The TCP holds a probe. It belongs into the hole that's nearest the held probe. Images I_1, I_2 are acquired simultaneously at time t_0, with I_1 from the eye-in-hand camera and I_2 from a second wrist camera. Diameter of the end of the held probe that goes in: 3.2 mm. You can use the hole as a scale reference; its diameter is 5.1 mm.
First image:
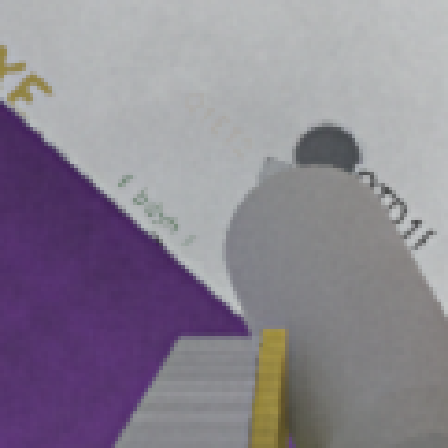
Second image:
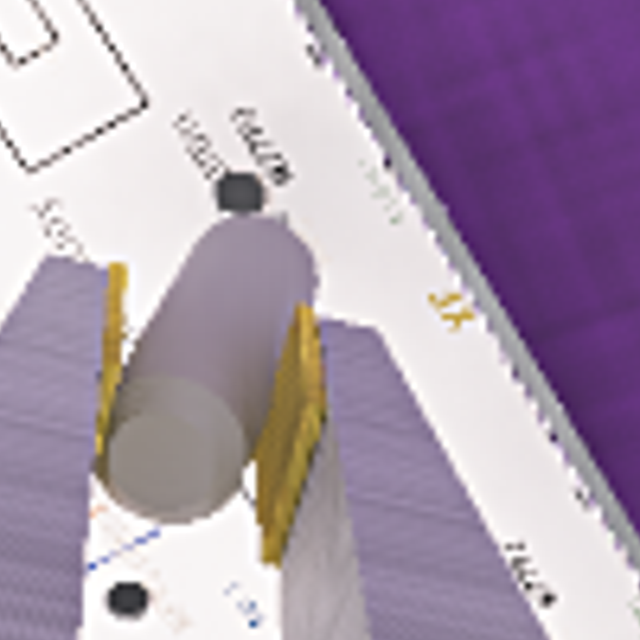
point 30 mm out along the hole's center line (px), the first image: [316, 311]
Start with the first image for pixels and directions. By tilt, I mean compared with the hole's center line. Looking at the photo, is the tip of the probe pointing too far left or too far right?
It's pointing too far left.
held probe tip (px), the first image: [268, 160]
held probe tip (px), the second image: [283, 214]
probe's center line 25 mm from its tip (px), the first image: [326, 283]
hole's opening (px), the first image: [327, 159]
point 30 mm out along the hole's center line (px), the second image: [246, 329]
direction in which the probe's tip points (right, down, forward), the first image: [-0.20, -0.40, 0.90]
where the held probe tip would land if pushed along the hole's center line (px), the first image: [268, 156]
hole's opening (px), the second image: [239, 198]
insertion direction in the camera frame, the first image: [0.00, -0.40, 0.92]
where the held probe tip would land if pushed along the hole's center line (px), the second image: [283, 211]
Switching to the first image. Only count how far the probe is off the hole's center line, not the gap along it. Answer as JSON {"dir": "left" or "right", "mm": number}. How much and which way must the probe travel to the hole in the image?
{"dir": "right", "mm": 4.4}
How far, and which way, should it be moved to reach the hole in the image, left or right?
4.4 mm right
